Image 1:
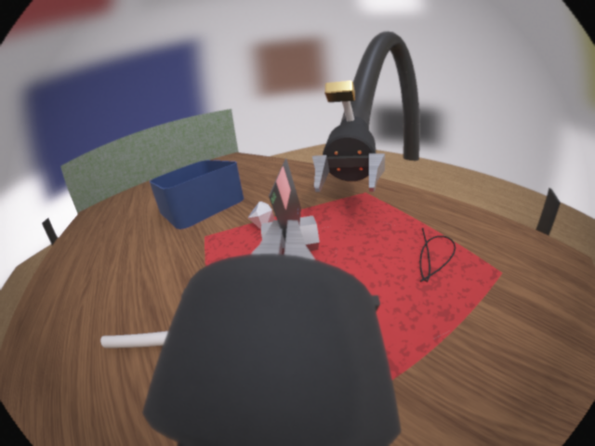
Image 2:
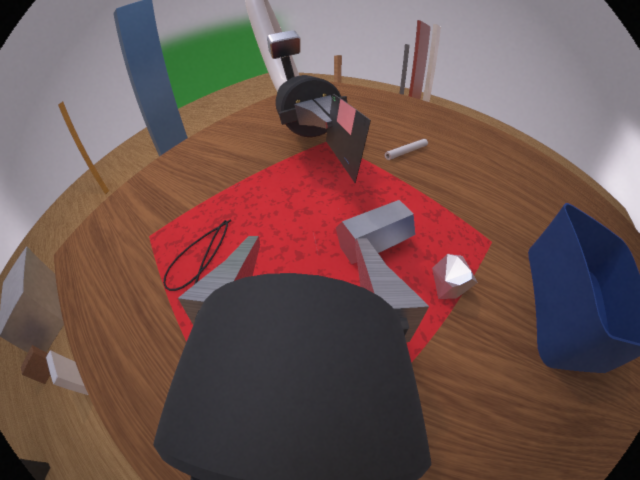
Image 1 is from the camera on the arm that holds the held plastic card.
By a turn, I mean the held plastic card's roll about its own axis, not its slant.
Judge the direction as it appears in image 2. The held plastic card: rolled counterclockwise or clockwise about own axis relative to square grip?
clockwise

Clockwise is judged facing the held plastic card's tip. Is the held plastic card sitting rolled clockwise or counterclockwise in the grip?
clockwise

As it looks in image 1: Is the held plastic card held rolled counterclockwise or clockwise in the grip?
counterclockwise
